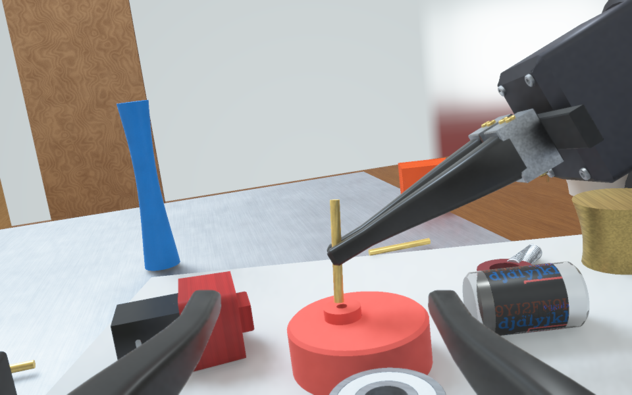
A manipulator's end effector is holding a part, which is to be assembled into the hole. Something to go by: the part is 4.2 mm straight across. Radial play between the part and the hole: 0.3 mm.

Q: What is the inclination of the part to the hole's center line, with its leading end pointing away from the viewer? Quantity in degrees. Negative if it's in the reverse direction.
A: -8.8
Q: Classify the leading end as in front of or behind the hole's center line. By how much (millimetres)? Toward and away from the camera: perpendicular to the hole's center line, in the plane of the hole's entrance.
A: In front, 1.4 mm
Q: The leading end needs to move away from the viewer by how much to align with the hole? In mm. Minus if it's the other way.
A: 1.4
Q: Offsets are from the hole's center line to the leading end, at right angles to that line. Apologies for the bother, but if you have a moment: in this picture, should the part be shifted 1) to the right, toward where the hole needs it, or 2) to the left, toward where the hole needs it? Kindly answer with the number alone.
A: 1
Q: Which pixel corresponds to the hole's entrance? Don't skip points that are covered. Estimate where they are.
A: (341, 306)
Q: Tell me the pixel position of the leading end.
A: (339, 301)
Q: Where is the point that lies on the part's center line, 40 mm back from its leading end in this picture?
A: (335, 209)
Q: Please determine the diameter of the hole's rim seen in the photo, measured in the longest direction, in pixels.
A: 11 px
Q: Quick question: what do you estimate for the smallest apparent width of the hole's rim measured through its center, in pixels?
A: 4 px
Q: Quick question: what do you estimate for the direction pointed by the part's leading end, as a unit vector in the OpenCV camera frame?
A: [0.04, 1.00, 0.06]
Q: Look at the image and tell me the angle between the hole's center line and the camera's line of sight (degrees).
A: 66.6°
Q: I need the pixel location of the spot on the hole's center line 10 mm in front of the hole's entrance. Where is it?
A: (339, 284)
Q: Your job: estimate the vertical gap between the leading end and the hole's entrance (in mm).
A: 2.7 mm
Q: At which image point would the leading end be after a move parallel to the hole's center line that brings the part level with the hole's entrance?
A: (339, 307)
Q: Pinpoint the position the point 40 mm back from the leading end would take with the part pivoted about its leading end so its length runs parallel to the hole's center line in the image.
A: (328, 212)
